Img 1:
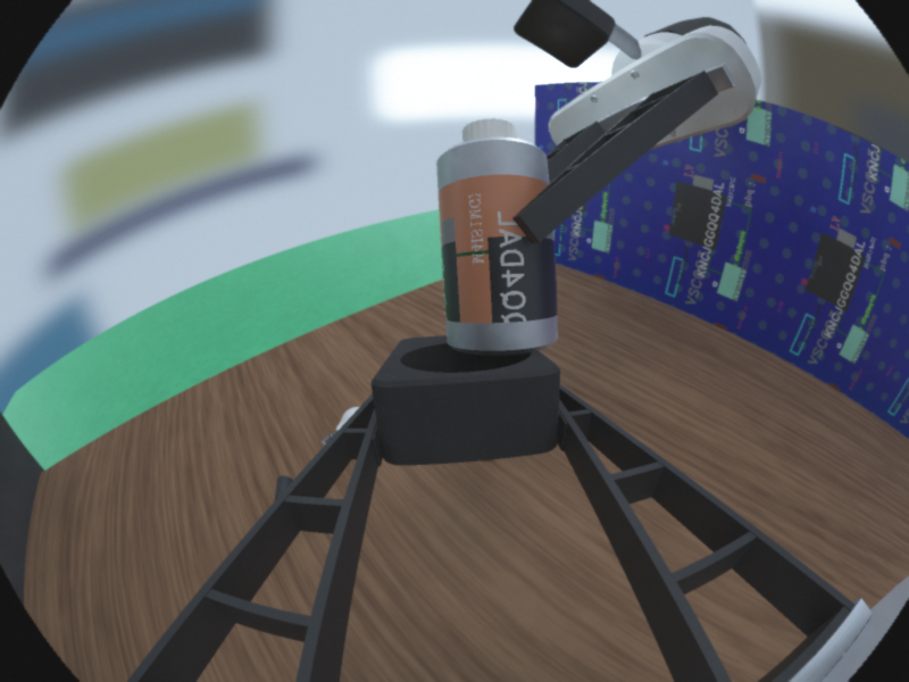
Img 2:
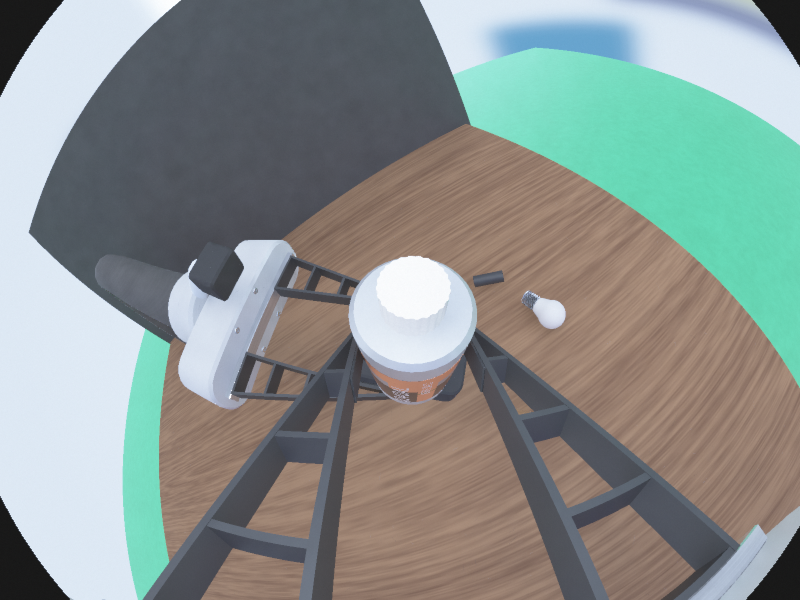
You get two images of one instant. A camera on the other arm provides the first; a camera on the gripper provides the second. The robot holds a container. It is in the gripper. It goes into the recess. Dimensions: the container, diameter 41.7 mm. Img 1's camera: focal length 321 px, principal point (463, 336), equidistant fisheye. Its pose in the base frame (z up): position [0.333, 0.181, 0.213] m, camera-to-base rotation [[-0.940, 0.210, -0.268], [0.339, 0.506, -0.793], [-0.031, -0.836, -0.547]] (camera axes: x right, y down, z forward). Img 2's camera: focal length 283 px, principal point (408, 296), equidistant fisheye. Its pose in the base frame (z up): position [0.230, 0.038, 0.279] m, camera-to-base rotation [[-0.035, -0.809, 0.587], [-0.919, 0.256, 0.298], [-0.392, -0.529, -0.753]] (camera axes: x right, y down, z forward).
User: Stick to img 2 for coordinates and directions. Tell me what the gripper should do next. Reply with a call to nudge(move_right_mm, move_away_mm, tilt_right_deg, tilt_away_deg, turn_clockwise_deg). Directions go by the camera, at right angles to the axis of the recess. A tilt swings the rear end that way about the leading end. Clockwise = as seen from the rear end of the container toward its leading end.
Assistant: nudge(-7.4, 17.6, 0, 0, 0)
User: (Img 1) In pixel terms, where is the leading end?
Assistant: (502, 343)
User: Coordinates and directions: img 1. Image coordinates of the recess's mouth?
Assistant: (465, 353)
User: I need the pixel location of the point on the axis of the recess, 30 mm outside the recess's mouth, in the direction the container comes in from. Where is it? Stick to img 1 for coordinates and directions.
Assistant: (460, 264)
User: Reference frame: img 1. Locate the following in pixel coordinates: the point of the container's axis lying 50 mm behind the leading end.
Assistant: (495, 211)
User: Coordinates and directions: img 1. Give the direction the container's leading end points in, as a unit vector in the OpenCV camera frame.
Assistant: [0.06, 0.98, 0.17]
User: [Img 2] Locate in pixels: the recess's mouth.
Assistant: (396, 338)
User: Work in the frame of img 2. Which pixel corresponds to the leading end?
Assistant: (411, 367)
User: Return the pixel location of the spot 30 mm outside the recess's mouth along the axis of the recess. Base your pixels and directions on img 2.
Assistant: (393, 315)
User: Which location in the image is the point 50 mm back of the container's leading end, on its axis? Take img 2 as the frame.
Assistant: (412, 332)
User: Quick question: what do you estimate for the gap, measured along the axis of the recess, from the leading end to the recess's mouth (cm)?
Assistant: 0.02 cm
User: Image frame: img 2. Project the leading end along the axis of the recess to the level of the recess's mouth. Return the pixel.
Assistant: (411, 367)
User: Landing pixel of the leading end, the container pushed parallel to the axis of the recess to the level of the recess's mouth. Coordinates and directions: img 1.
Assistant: (502, 344)
